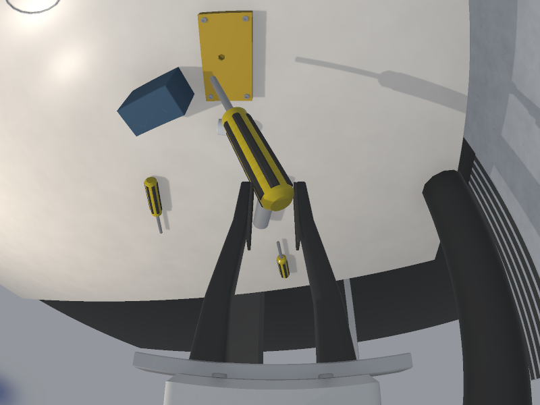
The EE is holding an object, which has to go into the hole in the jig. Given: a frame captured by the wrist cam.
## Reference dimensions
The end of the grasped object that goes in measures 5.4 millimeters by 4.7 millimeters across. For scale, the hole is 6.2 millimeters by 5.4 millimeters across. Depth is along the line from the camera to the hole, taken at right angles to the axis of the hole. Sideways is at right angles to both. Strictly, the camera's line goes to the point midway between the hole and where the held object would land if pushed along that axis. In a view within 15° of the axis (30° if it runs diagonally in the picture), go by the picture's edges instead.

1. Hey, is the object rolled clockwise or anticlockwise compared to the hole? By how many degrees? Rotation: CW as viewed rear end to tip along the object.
Unclear from this view: somewhere between 13° clockwise and 31° anticlockwise. I'd look again from closer, or from another side.

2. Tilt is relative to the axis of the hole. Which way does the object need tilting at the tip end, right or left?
Right

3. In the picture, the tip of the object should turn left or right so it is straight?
right

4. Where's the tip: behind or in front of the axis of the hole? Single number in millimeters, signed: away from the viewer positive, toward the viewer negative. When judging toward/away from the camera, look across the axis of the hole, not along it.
0.1

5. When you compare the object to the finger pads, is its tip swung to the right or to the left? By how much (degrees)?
left, 24°

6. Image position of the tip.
(212, 78)

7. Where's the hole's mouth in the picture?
(221, 57)

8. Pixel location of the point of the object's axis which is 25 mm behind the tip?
(221, 93)

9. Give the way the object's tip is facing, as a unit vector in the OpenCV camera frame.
[-0.39, -0.76, 0.51]

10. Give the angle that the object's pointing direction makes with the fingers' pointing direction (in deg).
25°

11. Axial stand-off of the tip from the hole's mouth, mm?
Hard to tell from this far: roughly 29 to 57 mm. A closer look would help.

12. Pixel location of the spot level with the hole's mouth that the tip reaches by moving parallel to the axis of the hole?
(221, 57)
